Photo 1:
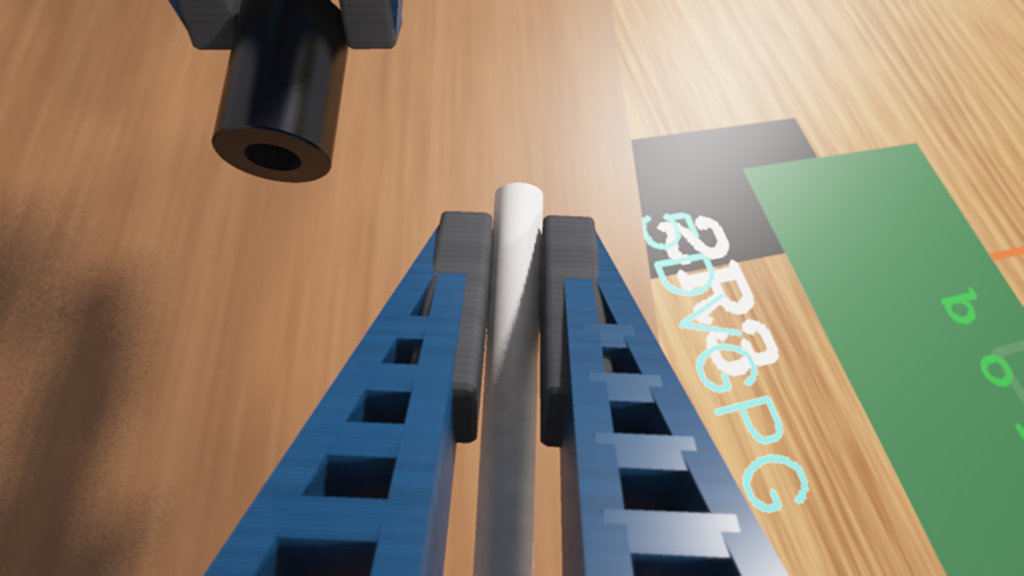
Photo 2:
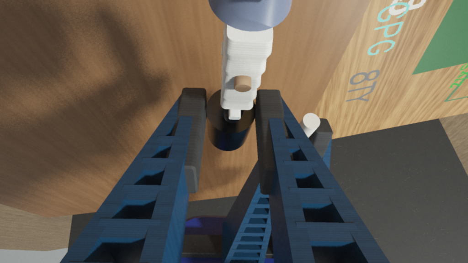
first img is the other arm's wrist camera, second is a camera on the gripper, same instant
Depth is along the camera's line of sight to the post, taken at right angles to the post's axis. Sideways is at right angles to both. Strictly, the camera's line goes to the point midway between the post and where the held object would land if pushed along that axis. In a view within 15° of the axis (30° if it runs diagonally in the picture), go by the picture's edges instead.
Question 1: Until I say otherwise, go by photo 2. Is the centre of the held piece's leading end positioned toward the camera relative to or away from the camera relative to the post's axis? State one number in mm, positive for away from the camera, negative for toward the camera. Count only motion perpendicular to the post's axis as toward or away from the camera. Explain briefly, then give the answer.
Photo 2: leading end at (227, 131), post at (311, 120)
Photo 1: leading end at (272, 157), post at (518, 195)
Let g be the gap along the axis, d the offset away from photo 2's camera, and s the offset to the right in photo 2
s ≈ -27.6 mm
In photo 2 it looks -22.3 mm out along the axis: 0.51 g + 0.84 d + 0.2 s = -22.3
In photo 1 it looks 3.7 mm out along the axis: 0.87 g - 0.45 d + 0.22 s = 3.7
Solving: g = 0.7 mm, d = -20.4 mm
So: -20.4
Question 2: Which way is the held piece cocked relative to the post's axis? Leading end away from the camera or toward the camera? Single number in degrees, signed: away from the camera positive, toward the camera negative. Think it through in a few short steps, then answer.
Leading end at (227, 131)
50 mm back along its center line: (239, 61)
If it were straight, that would be at (239, 48)
The difference has a component of 11.7 px toward the camera
At about 3.81 px/mm, that's 11.7 / 3.81 = 3.1 mm
Its back end leans asin(3.1 / 50) = 4° that way, so its leading end points away from the camera
So: 4
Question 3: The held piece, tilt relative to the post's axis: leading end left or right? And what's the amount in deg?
Left, 2 degrees
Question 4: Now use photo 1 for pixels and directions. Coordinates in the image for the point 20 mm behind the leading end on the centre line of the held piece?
(294, 36)
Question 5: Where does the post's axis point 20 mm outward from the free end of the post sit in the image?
(523, 84)
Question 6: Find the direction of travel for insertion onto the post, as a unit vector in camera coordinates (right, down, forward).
[-0.04, 0.93, -0.37]
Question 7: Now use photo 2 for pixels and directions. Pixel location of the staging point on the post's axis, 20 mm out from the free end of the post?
(330, 96)
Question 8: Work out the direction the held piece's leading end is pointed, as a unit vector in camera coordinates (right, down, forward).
[-0.07, 0.31, 0.95]
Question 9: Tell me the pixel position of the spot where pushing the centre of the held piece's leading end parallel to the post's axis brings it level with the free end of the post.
(227, 132)
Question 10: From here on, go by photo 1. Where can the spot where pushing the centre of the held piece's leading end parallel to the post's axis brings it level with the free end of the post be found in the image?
(272, 161)
